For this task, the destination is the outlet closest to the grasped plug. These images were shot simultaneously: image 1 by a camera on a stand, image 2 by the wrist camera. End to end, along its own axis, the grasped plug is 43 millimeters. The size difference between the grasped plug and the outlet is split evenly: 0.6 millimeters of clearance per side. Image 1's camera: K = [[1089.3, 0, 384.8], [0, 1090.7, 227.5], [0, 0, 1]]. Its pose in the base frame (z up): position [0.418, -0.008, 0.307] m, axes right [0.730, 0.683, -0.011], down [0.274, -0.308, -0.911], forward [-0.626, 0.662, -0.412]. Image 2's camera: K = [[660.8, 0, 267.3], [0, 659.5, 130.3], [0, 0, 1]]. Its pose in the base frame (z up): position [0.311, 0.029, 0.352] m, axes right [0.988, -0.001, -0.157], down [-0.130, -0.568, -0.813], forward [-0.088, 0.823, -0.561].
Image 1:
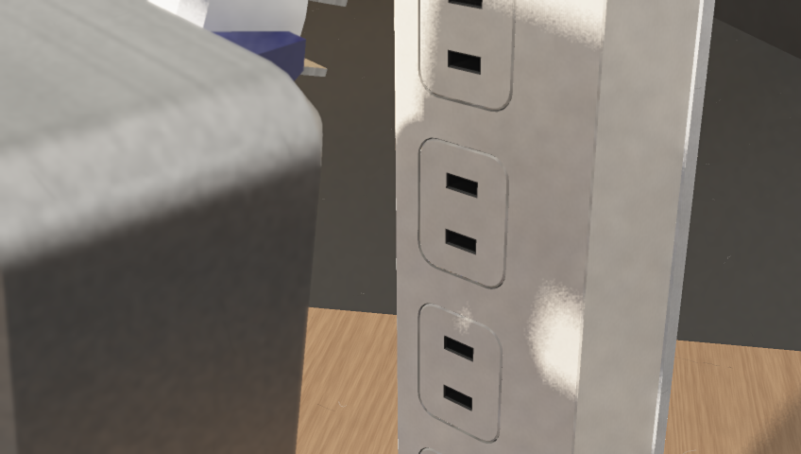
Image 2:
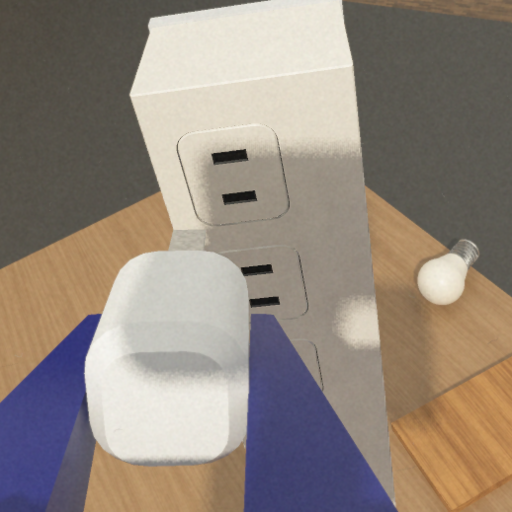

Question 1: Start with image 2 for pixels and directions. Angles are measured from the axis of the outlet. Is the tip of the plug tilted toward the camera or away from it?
away
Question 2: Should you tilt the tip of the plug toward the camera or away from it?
toward
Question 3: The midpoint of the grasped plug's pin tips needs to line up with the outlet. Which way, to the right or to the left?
right
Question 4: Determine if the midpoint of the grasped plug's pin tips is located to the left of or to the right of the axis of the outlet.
left
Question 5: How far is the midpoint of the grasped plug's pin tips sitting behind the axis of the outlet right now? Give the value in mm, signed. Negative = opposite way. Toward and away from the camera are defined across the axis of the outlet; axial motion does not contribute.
-2
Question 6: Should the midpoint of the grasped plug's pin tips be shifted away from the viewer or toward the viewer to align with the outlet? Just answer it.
away
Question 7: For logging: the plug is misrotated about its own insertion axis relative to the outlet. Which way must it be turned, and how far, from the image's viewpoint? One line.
counterclockwise 9.0 degrees
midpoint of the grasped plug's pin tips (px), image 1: (325, 32)
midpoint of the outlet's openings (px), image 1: (464, 29)
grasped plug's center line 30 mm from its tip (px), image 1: (199, 15)
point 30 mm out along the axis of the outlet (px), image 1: (355, 62)
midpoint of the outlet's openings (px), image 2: (234, 177)
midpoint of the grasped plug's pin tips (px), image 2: (191, 260)
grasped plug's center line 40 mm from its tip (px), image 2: (168, 397)
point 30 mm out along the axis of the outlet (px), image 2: (228, 270)
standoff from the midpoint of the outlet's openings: 30 mm
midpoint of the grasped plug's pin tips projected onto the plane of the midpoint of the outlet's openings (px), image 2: (203, 167)
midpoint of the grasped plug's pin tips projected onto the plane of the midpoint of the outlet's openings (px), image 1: (437, 2)
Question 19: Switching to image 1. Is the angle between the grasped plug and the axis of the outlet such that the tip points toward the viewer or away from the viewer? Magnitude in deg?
away, 10.0°
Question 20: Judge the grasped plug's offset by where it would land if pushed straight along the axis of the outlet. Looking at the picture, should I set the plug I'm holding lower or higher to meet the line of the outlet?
lower
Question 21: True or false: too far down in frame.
False
